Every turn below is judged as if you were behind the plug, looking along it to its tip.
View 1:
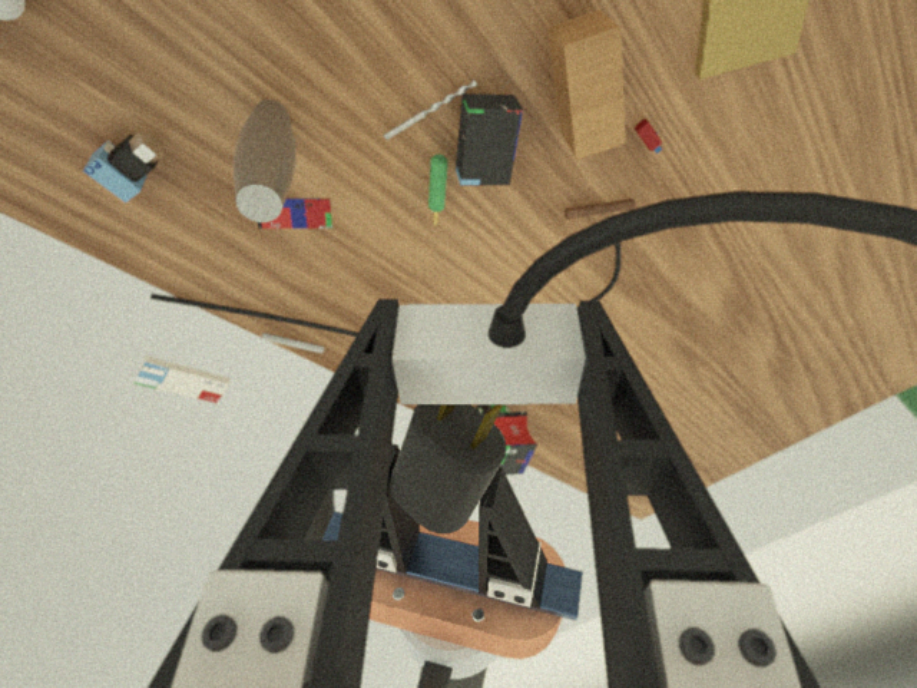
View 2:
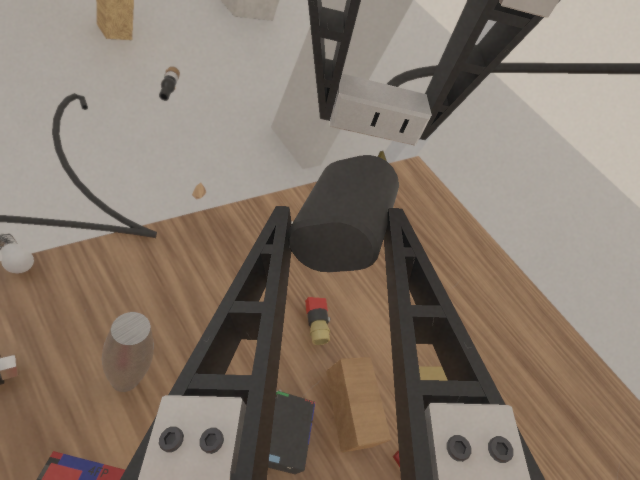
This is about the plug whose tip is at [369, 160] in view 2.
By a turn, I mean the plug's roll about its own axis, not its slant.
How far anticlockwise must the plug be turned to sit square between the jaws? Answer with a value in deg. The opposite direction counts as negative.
-23
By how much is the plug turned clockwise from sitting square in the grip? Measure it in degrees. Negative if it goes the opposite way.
-23
